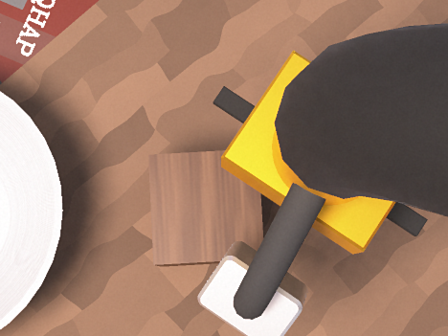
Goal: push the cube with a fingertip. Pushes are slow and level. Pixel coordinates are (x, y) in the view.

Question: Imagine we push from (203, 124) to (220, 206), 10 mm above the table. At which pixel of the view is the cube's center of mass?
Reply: (207, 210)

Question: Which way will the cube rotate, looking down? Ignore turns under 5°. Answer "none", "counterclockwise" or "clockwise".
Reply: clockwise
